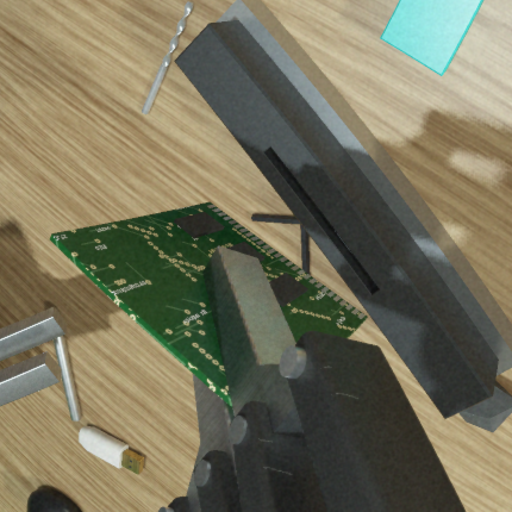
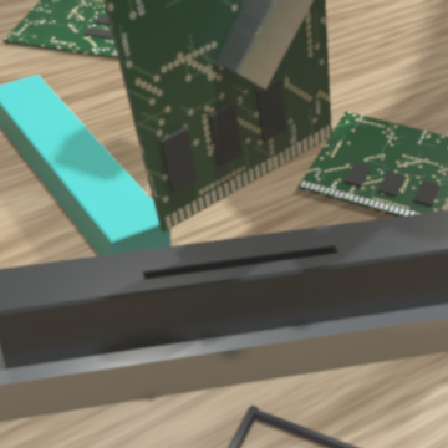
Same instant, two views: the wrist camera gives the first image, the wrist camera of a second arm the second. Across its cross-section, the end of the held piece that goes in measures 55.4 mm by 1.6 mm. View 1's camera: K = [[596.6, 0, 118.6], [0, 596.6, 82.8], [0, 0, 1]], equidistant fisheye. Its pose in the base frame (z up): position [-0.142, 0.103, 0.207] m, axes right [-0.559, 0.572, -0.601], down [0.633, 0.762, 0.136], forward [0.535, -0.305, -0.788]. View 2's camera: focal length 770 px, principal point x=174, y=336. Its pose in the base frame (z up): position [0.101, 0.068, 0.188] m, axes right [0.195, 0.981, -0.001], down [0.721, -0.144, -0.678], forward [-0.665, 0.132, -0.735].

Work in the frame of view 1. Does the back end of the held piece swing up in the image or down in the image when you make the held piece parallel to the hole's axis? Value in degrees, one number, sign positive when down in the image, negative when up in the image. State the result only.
10

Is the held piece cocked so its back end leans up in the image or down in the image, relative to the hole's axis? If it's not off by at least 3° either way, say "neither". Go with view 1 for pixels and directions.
up

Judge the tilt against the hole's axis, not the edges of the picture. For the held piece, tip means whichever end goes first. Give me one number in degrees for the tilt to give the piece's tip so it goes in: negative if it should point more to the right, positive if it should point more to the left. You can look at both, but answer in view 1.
+4°

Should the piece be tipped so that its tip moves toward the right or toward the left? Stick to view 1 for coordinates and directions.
Its tip should move toward the left.

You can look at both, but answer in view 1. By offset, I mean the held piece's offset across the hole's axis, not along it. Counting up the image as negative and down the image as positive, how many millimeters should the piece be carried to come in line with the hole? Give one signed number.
-0.9 mm

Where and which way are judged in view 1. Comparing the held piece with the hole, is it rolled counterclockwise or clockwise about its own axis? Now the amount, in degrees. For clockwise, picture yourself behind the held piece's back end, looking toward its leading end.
23° counterclockwise
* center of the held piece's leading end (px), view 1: x=284, y=259
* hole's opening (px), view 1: x=322, y=221
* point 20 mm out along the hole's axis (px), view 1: x=299, y=245
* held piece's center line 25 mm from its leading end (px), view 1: x=240, y=281
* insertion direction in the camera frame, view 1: [0.60, -0.14, 0.79]
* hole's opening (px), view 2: x=241, y=262
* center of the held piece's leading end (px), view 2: x=249, y=182
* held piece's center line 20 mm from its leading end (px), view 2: x=240, y=112
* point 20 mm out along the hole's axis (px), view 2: x=246, y=206
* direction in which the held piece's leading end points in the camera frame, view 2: [0.18, 0.70, 0.69]
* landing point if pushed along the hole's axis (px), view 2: x=242, y=265
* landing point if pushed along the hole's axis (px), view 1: x=318, y=223
